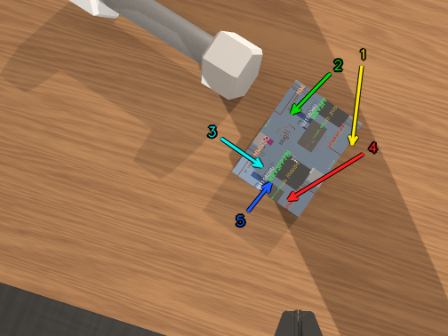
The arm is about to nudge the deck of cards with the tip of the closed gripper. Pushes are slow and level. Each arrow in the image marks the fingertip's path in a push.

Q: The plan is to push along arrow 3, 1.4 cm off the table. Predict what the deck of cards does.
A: It slides, and turns counterclockwise by about 20° (seen from above).
